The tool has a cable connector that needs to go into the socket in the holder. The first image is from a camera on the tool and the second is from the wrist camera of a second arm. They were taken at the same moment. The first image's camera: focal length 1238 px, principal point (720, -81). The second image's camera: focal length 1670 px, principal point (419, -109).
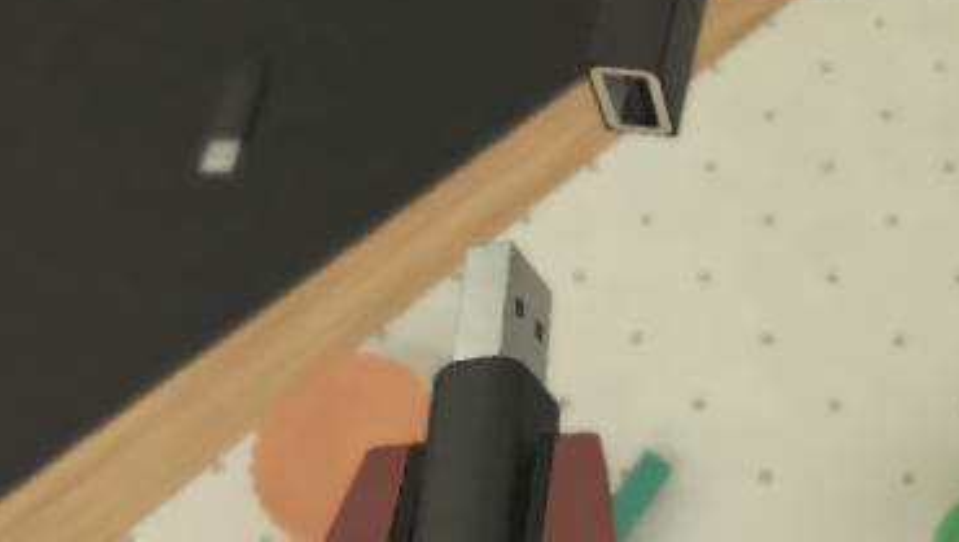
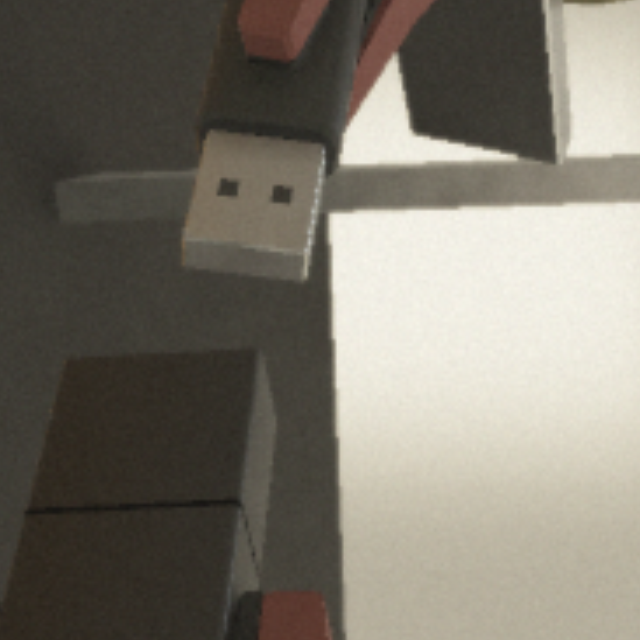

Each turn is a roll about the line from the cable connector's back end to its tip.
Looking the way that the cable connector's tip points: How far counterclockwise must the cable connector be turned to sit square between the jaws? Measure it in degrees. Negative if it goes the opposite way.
-10

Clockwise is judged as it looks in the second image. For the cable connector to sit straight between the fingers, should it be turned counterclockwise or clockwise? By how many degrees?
counterclockwise, 10°

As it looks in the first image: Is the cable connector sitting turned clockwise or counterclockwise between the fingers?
counterclockwise

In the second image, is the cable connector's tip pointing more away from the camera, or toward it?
toward

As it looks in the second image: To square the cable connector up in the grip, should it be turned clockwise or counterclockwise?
counterclockwise
